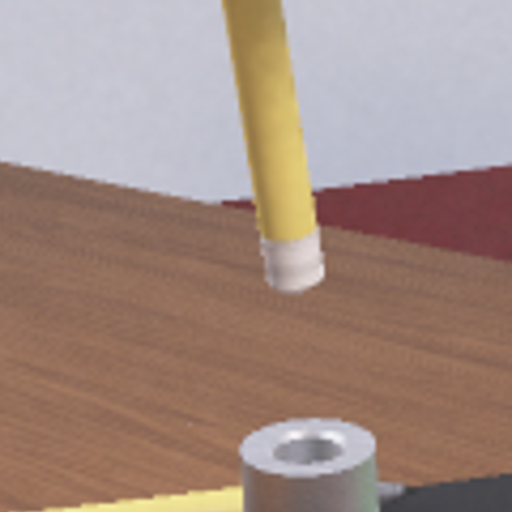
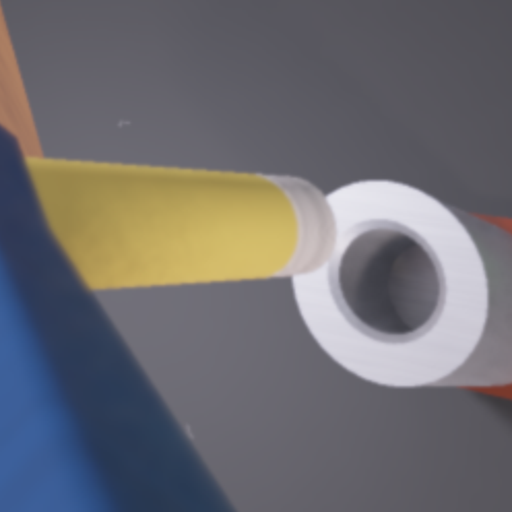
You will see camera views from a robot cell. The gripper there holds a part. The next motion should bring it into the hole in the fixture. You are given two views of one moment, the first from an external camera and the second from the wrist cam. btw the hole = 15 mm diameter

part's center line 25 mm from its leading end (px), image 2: x=200, y=224
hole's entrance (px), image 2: x=385, y=279
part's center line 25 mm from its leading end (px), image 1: x=279, y=172
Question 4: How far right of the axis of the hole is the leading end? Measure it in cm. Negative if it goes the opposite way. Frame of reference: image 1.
0.0
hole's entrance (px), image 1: x=307, y=446
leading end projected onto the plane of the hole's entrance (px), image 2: x=378, y=249
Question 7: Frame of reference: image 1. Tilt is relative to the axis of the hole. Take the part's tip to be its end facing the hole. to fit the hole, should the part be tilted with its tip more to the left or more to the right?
left
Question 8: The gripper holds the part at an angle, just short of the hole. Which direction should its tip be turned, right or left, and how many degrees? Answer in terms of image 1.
Left, 5 degrees
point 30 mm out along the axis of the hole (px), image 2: x=316, y=264
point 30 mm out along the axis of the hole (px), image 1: x=300, y=313
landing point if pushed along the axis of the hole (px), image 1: x=305, y=438
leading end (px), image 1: x=296, y=281
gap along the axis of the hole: 3.5 cm
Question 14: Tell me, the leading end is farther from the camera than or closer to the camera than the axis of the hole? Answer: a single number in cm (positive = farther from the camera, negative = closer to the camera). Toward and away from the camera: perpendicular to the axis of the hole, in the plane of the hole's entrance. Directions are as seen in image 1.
+0.4
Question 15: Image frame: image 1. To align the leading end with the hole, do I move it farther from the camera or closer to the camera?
closer
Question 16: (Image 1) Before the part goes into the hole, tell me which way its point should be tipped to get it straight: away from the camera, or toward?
Toward
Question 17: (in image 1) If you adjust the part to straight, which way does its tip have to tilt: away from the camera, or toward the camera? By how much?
Toward the camera, 5 degrees
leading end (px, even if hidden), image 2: x=295, y=225
